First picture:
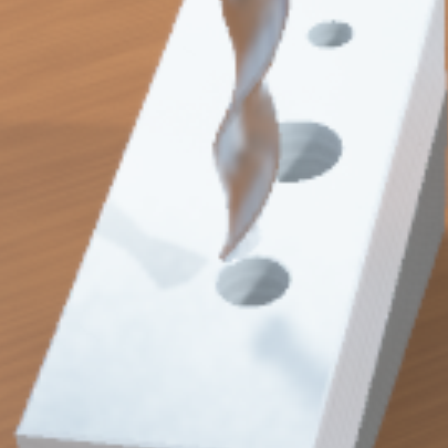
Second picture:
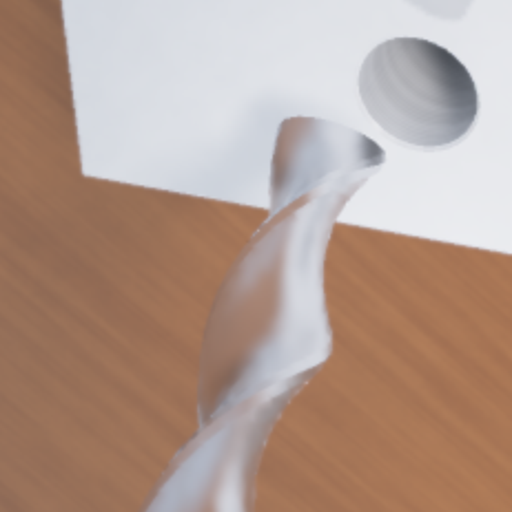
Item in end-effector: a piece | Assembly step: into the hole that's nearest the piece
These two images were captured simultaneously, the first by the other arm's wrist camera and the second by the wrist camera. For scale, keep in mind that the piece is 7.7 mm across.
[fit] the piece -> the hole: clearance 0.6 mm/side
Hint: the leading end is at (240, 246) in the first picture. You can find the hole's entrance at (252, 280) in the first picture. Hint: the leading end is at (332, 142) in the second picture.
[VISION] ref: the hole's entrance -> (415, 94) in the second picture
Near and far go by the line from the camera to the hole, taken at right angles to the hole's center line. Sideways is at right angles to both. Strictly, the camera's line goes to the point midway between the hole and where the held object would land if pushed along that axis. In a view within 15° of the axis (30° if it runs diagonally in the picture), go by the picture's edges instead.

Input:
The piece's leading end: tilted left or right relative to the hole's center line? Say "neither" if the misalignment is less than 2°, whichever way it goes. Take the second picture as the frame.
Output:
Left
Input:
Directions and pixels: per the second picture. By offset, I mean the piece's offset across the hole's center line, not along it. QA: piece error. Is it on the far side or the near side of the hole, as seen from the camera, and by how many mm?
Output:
Far side, 1.5 mm
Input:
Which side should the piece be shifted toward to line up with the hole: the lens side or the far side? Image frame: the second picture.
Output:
the lens side
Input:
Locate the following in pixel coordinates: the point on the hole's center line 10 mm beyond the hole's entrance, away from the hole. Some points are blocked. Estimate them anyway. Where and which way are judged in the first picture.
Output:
(246, 217)
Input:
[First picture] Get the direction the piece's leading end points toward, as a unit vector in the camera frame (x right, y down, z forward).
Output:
[0.04, 0.77, 0.63]
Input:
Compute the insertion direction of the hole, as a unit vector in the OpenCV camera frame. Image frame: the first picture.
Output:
[0.18, 0.67, 0.72]
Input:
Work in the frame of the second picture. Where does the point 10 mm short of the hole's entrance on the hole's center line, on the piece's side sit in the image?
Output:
(366, 165)
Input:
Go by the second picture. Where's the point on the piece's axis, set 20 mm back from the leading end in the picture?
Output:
(268, 338)
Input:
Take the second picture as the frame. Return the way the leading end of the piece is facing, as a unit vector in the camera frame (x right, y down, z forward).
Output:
[0.29, -0.53, 0.80]
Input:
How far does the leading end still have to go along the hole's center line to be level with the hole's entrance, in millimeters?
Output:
8.2 mm
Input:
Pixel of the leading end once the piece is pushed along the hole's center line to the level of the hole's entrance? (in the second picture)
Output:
(373, 85)
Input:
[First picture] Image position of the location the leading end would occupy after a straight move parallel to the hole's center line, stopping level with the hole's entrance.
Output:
(245, 298)
